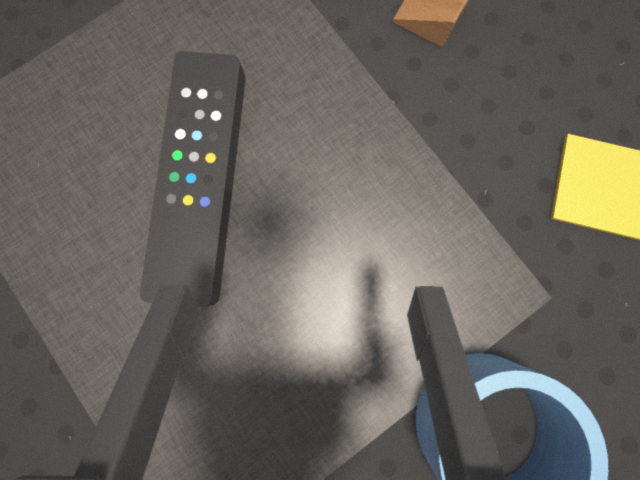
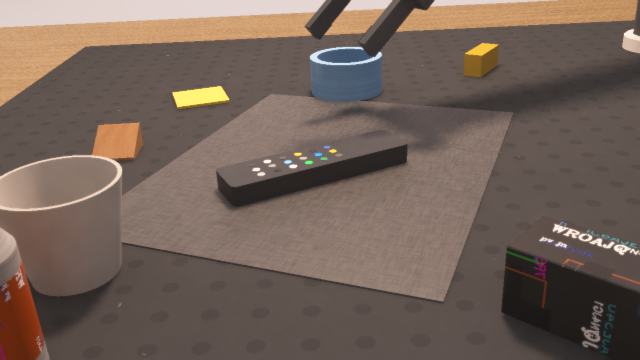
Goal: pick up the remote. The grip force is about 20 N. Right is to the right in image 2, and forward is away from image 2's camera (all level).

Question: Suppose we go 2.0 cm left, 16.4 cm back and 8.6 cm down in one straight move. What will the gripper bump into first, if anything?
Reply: The remote
